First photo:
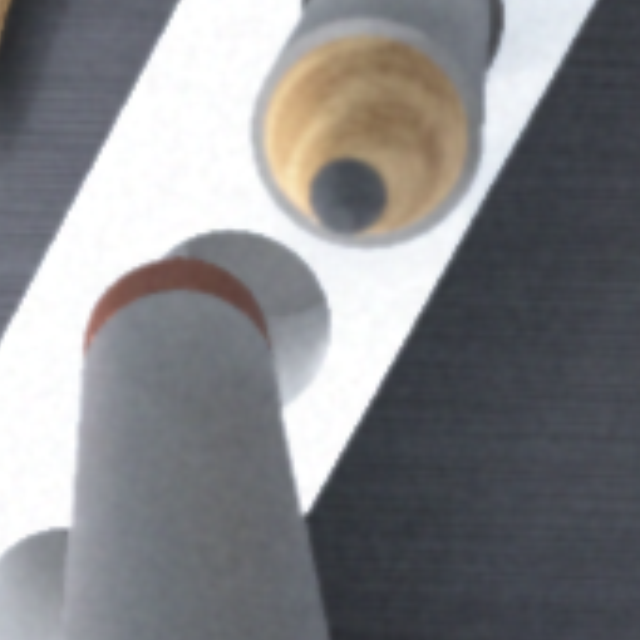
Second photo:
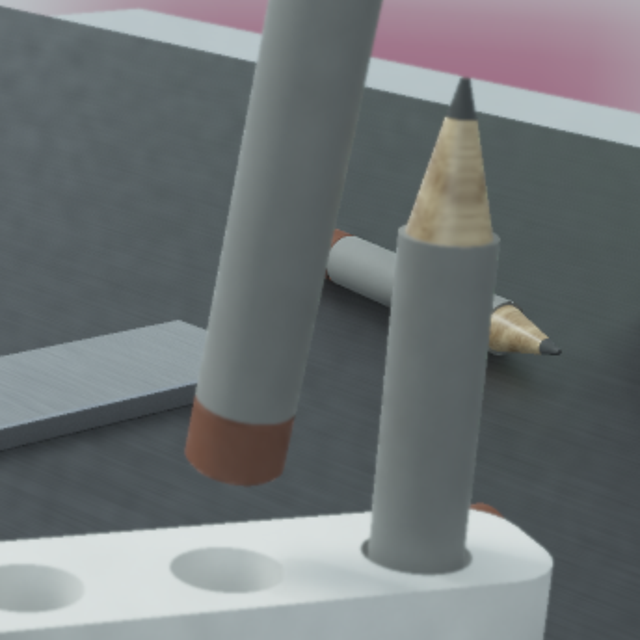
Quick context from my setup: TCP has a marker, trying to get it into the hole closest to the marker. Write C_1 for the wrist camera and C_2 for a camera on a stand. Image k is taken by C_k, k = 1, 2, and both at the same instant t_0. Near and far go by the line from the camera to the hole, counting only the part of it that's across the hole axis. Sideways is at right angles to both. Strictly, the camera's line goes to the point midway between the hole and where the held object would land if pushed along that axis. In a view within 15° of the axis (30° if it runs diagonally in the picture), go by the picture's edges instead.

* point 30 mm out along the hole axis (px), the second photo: (240,385)
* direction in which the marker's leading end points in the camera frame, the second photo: [-0.18, 0.87, 0.47]
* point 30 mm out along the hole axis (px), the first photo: (186,435)
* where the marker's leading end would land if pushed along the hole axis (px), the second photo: (227,558)
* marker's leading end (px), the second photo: (233,464)
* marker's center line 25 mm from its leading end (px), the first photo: (182,445)
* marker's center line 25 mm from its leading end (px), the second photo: (262,316)
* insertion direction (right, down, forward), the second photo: [-0.07, 0.93, 0.37]
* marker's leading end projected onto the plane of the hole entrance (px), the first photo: (200,292)
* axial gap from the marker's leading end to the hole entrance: 15.8 mm
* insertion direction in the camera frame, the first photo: [0.05, -0.17, 0.98]
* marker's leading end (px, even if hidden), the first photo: (175,343)

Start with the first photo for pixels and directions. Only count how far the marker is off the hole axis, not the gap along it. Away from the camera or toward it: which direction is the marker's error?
Toward the camera.
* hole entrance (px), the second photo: (227,569)
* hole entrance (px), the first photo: (232,326)
